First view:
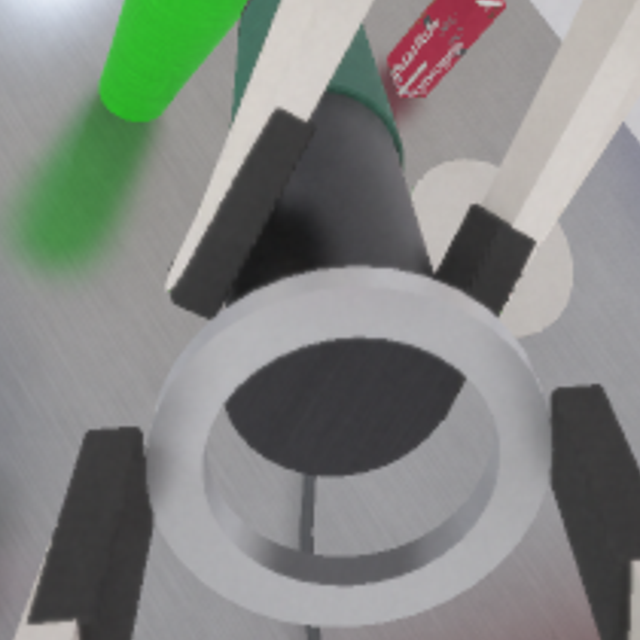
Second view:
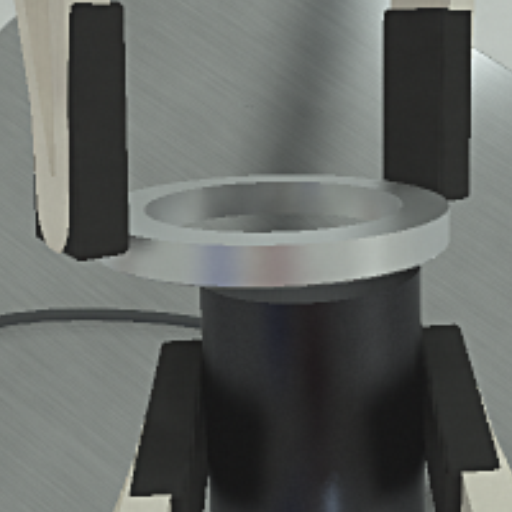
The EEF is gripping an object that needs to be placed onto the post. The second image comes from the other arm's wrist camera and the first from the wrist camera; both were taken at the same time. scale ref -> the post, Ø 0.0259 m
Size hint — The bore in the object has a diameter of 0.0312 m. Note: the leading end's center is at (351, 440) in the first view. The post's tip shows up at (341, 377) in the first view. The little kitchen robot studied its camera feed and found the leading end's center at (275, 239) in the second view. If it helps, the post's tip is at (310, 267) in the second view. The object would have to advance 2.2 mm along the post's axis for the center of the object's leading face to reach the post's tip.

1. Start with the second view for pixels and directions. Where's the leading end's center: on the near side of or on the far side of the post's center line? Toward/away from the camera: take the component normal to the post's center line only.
far side
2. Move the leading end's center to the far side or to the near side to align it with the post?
near side
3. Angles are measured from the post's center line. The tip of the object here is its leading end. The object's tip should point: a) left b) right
b
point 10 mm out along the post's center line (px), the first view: (348, 434)
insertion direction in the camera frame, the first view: [-0.15, -0.32, 0.94]
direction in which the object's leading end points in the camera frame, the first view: [-0.11, -0.32, 0.94]
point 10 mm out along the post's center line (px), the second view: (307, 183)
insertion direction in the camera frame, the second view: [0.03, 0.99, 0.11]
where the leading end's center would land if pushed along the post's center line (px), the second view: (276, 256)
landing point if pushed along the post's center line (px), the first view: (350, 428)
